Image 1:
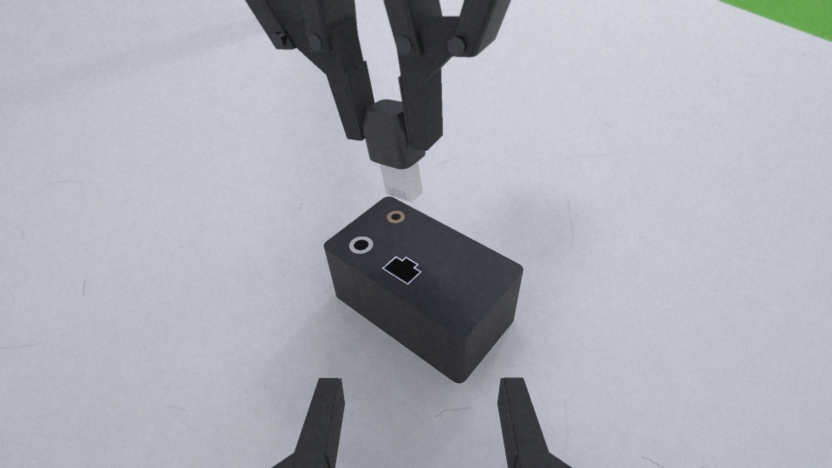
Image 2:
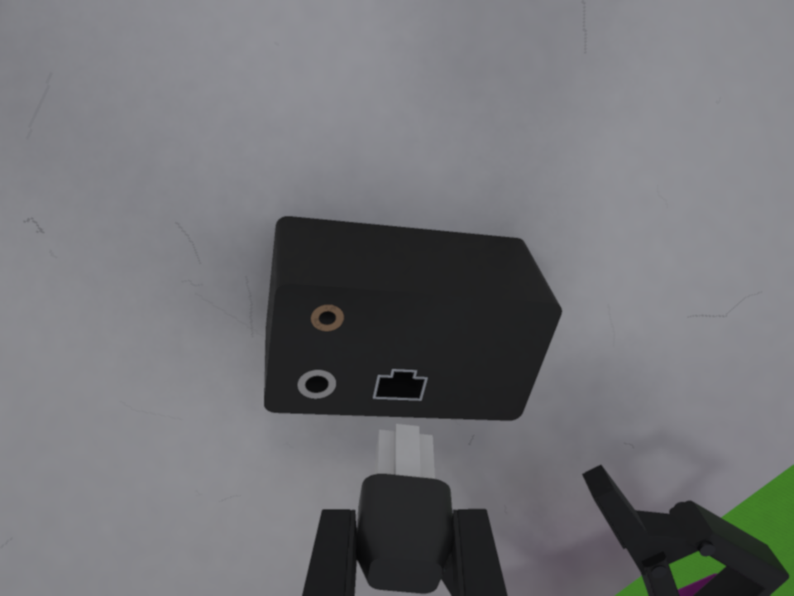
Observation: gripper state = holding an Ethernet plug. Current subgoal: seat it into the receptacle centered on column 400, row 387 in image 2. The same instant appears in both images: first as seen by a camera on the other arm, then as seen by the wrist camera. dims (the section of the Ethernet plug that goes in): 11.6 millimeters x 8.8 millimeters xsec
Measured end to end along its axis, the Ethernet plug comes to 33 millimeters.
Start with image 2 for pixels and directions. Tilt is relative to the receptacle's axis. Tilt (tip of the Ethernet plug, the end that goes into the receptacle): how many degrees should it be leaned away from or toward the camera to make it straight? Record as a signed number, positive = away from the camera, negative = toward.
-4°

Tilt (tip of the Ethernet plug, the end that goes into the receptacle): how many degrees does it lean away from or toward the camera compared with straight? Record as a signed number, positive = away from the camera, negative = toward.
4°

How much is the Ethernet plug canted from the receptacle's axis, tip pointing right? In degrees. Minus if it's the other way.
8

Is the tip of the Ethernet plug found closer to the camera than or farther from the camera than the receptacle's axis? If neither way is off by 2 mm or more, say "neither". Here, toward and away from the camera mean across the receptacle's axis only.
closer

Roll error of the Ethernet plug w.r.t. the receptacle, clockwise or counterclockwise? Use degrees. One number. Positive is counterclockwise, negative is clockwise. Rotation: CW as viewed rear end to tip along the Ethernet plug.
2
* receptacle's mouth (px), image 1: [401, 270]
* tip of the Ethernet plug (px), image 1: [404, 194]
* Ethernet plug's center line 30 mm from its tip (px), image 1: [389, 115]
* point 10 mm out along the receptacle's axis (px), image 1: [400, 252]
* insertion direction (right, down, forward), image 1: [0.04, 0.71, 0.70]
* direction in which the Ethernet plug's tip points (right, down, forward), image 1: [0.14, 0.78, 0.62]
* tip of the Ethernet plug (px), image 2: [403, 442]
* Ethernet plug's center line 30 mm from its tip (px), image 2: [404, 562]
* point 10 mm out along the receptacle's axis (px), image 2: [405, 415]
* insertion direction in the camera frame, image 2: [-0.14, -0.58, 0.80]
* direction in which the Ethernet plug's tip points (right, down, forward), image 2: [0.00, -0.55, 0.84]
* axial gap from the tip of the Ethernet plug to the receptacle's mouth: 28.6 mm
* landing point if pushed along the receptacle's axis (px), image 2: [387, 357]
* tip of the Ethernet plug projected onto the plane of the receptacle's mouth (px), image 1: [408, 249]

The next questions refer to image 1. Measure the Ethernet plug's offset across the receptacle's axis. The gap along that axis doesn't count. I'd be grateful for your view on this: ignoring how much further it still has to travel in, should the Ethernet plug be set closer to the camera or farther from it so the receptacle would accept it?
closer

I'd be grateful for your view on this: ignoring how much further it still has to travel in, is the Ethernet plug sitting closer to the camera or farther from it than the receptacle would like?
farther
